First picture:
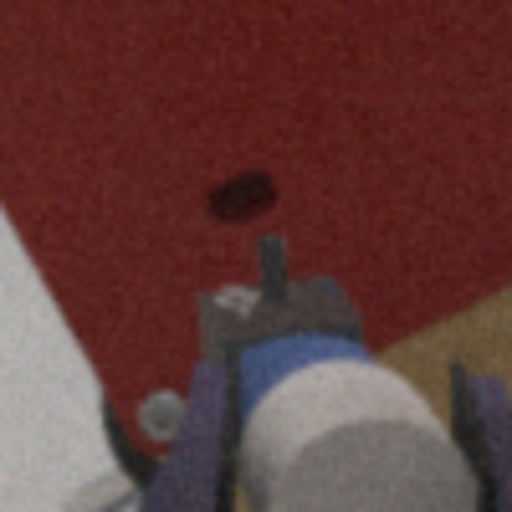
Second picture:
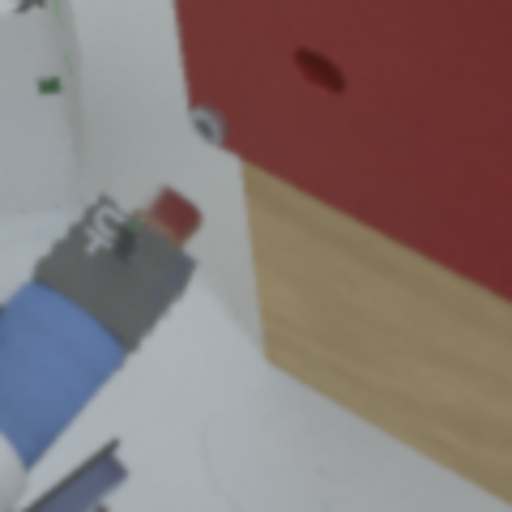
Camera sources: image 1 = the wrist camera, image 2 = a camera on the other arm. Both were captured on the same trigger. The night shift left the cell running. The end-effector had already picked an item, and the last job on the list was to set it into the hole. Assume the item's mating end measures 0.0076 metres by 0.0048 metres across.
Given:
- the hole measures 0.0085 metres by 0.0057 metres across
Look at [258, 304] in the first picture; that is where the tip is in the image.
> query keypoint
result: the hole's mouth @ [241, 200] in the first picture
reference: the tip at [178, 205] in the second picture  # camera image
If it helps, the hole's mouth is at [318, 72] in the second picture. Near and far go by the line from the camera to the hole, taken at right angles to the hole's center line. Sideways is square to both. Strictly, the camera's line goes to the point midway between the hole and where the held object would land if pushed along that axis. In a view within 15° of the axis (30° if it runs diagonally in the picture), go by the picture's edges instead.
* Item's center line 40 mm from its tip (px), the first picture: [336, 454]
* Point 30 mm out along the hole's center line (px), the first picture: [246, 297]
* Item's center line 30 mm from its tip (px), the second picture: [27, 373]
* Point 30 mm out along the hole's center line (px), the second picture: [154, 207]
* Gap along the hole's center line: 26.3 mm
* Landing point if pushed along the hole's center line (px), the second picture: [319, 87]
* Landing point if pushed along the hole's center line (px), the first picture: [252, 218]
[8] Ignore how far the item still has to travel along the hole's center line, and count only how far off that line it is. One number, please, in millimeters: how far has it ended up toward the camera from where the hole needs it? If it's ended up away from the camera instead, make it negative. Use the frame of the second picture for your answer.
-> -2.0 mm
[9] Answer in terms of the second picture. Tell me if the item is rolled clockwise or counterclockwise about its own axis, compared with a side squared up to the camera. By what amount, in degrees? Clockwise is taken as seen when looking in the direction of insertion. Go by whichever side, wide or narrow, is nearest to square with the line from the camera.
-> Unclear from this view: probably between 4° clockwise and 26° counterclockwise. I'd look again from closer, or from another side.
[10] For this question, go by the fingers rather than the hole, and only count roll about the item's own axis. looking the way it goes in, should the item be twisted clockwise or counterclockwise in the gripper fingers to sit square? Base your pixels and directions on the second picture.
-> clockwise
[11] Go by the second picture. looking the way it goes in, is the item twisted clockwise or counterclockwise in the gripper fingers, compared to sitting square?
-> counterclockwise
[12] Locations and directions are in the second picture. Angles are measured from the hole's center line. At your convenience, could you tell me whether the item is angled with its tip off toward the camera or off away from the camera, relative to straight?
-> Away
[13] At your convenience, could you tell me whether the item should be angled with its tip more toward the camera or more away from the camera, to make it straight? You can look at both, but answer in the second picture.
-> Toward
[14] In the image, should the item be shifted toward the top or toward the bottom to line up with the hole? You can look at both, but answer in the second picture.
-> Toward the top
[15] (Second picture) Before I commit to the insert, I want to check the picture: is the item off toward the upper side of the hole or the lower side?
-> It's off toward the lower side in the picture.
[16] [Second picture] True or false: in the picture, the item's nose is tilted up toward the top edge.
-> True
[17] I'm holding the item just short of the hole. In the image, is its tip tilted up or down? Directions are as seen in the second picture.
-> Up
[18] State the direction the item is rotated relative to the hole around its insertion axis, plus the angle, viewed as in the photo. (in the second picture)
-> clockwise, 22°
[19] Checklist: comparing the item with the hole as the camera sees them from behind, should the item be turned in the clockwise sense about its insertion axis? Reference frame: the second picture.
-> No
